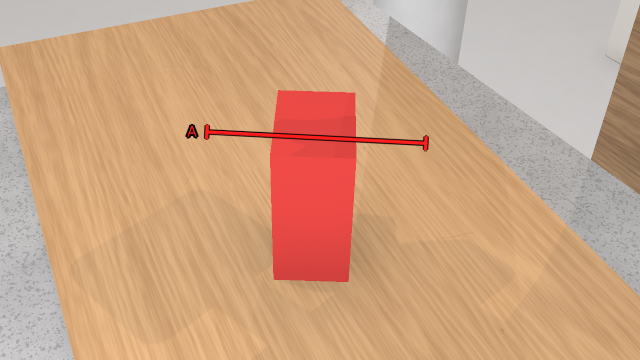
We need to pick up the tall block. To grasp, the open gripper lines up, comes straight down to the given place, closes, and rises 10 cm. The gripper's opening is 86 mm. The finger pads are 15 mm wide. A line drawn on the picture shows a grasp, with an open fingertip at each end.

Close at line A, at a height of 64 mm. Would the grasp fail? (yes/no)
no
